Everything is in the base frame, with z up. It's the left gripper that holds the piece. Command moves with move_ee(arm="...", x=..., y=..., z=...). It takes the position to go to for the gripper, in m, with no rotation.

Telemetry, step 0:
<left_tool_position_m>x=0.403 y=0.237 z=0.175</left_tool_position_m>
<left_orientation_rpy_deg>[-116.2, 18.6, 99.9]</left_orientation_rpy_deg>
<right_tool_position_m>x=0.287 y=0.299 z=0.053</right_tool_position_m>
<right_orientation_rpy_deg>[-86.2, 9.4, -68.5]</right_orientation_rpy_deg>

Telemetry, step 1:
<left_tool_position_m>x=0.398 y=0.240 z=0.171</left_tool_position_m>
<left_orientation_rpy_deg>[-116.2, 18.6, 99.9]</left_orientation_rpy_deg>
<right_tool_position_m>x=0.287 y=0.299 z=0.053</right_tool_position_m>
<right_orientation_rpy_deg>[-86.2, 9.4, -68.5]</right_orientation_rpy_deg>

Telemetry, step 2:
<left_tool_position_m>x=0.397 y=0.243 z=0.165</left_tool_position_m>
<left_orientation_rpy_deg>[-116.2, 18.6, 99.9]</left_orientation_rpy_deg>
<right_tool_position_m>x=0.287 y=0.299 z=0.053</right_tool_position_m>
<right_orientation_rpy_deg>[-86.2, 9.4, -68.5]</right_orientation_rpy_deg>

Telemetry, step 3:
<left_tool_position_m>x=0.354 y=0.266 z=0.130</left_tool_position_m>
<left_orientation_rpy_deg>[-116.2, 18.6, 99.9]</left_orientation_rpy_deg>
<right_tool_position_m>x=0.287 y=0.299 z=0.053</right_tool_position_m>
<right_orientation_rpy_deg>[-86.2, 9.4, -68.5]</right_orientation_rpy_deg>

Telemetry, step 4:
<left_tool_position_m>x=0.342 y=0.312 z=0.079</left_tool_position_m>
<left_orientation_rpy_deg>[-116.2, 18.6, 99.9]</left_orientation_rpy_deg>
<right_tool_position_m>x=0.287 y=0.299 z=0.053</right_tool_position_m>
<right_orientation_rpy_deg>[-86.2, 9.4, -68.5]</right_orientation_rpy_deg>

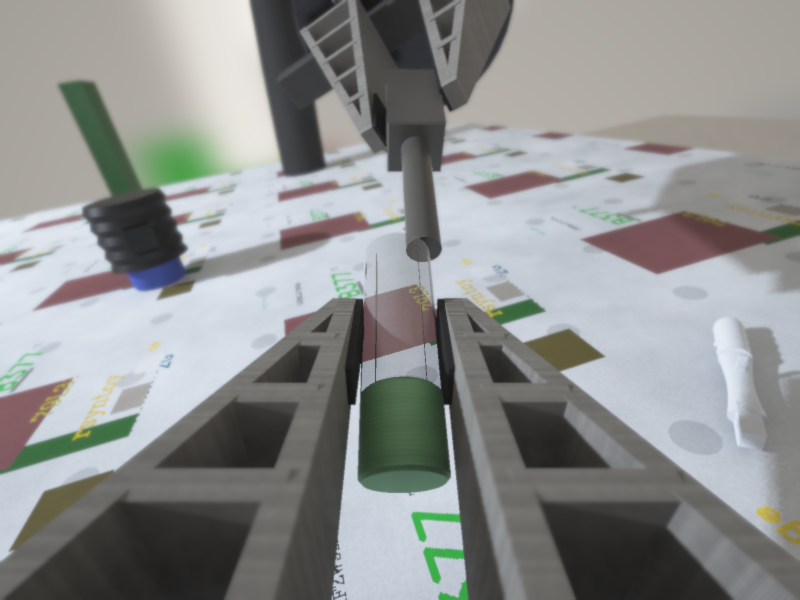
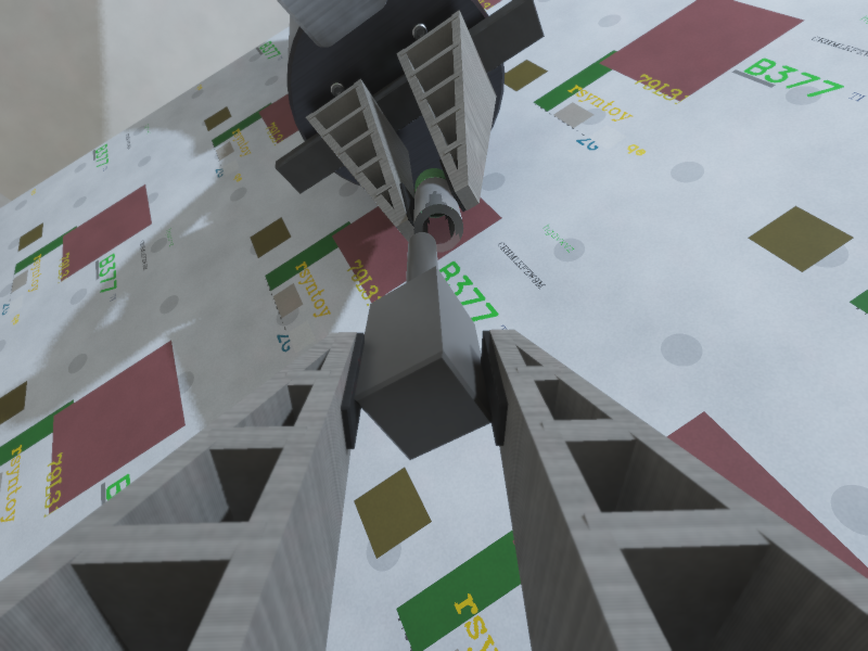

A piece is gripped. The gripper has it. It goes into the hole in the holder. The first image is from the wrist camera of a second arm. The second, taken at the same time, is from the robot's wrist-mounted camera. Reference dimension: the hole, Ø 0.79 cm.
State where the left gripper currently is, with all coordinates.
x=0.342 y=0.312 z=0.079
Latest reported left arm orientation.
[-116.2, 18.6, 99.9]
